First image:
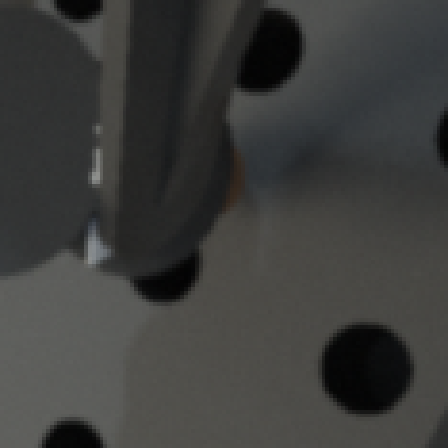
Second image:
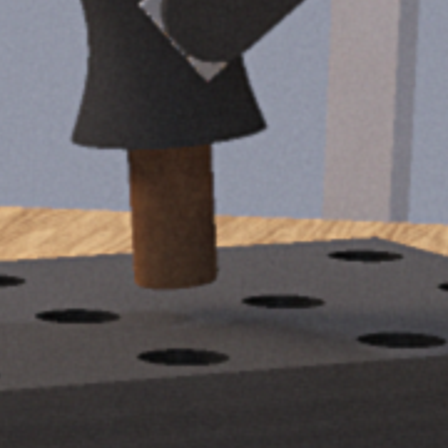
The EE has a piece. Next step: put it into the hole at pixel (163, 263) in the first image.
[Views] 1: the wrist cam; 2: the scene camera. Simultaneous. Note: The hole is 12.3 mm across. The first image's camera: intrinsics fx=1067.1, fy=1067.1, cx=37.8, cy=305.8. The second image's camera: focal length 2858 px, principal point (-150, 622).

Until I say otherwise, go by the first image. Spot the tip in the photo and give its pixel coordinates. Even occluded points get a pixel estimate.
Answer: (207, 177)
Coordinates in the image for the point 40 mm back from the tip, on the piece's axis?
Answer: (44, 150)
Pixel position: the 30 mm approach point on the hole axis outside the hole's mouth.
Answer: (55, 240)
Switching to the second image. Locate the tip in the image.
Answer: (176, 281)
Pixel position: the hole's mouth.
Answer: (77, 316)
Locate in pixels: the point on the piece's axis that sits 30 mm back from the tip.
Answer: (165, 70)
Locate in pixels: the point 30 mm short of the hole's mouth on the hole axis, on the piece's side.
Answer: (81, 104)
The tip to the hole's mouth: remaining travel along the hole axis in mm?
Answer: 4.7 mm
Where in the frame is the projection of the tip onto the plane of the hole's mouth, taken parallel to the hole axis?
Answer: (175, 313)
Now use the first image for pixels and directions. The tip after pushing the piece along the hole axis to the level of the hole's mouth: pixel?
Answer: (220, 182)
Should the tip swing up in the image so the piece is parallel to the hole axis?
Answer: No
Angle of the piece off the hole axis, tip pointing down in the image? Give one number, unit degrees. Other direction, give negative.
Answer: -5
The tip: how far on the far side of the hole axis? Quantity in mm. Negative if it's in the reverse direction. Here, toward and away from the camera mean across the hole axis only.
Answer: -5.0
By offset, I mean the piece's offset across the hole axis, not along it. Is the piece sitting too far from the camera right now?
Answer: No
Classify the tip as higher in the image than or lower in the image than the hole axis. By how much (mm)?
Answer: Higher, 13.5 mm
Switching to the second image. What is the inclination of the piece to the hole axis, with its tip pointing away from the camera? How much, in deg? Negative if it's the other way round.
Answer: 2
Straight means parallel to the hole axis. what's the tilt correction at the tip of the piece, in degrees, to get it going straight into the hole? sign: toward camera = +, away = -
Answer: +2°
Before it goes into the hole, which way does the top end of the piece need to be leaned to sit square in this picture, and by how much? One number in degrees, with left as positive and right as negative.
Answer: -5°
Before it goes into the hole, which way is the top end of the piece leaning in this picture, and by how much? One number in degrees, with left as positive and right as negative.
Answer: 5°
